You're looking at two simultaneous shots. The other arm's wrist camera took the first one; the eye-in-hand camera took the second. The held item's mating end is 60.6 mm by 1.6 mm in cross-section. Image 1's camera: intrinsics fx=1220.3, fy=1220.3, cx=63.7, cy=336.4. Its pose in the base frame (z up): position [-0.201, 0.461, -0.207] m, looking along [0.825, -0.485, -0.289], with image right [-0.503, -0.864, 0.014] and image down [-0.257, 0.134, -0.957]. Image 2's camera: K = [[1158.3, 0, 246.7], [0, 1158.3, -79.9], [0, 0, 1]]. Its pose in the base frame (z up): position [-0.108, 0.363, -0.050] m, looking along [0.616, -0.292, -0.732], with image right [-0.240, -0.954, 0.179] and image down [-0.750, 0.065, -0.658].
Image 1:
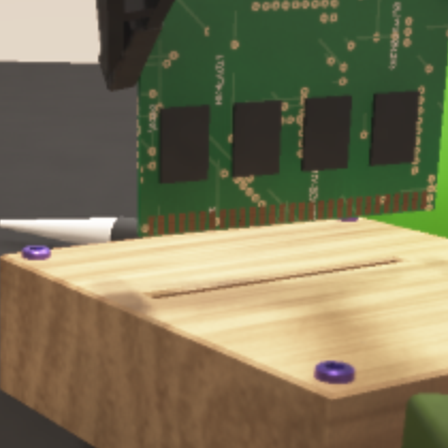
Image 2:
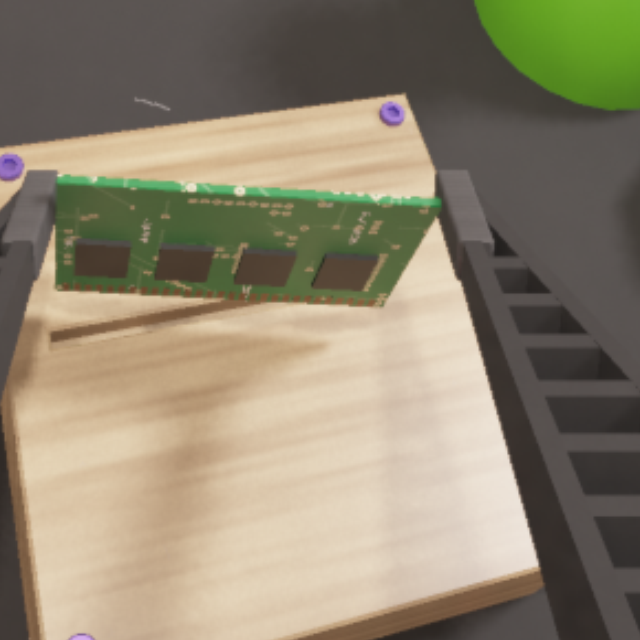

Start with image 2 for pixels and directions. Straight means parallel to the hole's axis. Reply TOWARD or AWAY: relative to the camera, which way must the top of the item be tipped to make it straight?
AWAY

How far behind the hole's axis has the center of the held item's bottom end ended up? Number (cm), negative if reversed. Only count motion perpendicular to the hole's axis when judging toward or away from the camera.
-0.20

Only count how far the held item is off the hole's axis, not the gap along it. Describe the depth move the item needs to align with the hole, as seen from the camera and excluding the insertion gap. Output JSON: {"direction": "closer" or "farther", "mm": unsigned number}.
{"direction": "farther", "mm": 2.0}

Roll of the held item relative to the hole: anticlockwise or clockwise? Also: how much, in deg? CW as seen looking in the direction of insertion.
15° clockwise
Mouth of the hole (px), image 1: [283, 276]
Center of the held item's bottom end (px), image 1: [290, 222]
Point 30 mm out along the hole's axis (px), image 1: [294, 118]
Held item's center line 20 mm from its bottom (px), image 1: [295, 116]
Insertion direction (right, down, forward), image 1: [-0.01, 0.96, 0.29]
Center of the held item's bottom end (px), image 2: [220, 295]
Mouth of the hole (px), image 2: [213, 309]
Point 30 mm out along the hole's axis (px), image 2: [240, 237]
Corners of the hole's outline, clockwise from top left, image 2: [49, 330], [359, 274], [364, 289], [52, 348]
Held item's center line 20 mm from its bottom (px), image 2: [234, 251]
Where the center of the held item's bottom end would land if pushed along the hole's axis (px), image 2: [211, 319]
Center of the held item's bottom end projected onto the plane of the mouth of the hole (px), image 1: [286, 278]
